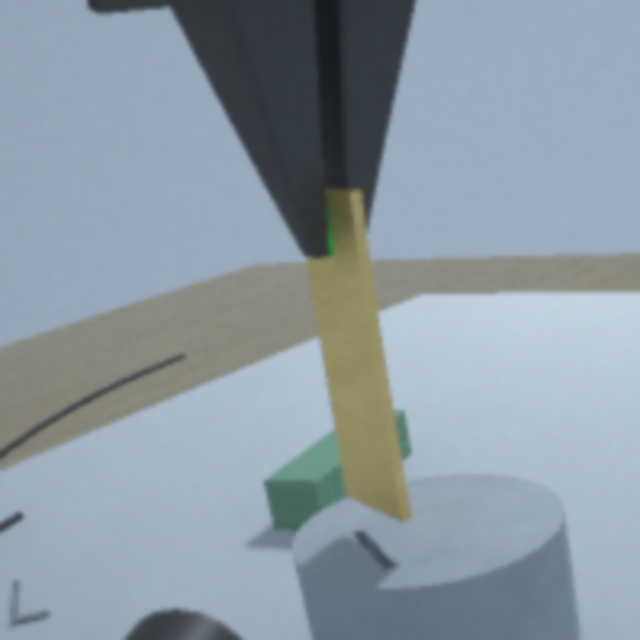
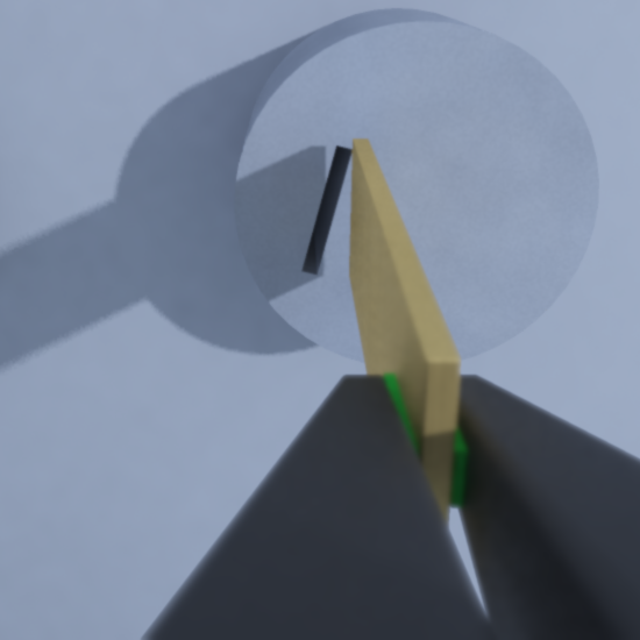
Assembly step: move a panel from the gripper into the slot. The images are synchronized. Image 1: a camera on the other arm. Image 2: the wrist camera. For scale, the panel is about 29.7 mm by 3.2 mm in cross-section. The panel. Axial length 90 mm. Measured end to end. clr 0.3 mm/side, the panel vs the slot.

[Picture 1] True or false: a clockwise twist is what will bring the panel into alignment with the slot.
True
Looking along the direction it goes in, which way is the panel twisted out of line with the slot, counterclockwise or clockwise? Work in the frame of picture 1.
It's twisted 14.0° counterclockwise out of line.
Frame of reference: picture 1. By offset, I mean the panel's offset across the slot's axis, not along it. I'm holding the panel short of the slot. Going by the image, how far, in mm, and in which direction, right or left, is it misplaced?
3.6 mm, right
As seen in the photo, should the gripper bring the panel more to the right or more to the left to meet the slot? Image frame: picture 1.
It should bring it more to the left.
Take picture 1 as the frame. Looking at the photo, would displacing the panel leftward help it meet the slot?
Yes
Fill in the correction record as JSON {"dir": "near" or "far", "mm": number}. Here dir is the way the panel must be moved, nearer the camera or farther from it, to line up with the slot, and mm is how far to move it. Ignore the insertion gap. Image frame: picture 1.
{"dir": "near", "mm": 6.3}
